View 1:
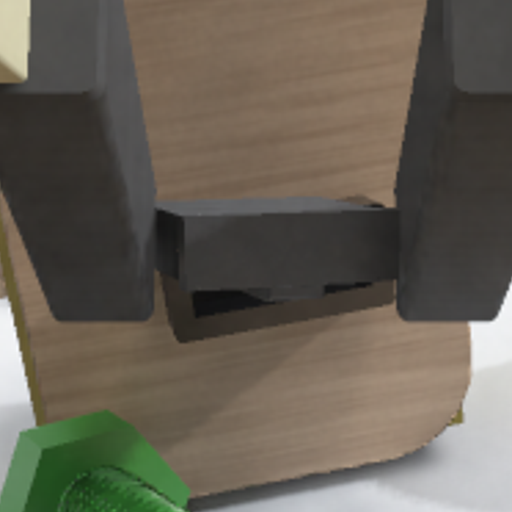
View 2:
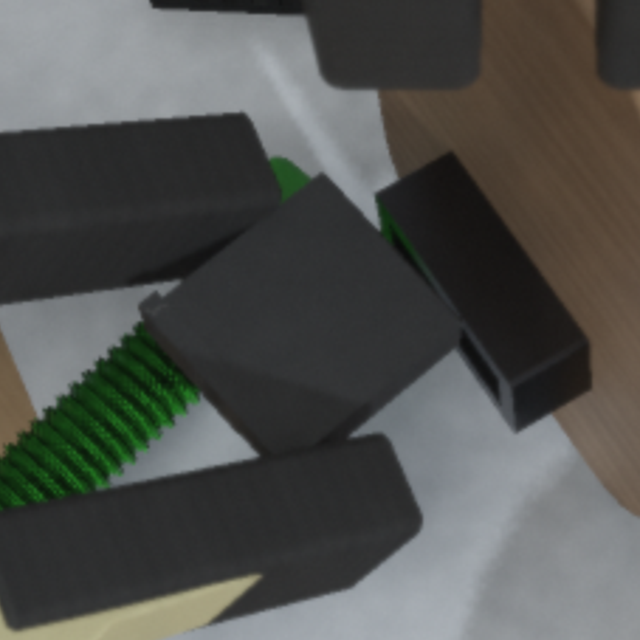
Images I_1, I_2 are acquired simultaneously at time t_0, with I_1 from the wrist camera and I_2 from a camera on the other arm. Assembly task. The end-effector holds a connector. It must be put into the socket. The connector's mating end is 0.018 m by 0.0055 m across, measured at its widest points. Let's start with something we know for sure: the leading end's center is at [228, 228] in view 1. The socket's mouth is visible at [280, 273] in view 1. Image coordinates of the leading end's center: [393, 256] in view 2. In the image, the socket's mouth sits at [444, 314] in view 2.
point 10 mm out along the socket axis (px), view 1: [296, 289]
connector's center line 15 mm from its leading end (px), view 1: [279, 243]
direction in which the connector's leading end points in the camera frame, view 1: [-0.32, -0.31, 0.90]
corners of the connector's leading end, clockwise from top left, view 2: [323, 170], [464, 320], [462, 342], [325, 195]
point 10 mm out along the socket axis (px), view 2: [346, 370]
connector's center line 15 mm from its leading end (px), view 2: [258, 365]
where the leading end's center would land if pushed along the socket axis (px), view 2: [413, 245]
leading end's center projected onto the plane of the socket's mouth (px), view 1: [226, 225]
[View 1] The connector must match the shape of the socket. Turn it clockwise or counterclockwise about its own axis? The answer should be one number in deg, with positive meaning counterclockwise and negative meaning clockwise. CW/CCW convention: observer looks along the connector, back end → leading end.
9
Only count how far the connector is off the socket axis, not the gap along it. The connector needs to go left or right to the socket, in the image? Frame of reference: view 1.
Right
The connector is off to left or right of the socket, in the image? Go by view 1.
Left
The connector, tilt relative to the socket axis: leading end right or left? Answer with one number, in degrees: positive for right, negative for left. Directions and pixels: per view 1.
-10
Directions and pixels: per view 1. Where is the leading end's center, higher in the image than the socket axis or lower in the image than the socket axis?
higher
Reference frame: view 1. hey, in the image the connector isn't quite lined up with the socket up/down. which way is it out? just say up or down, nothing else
up
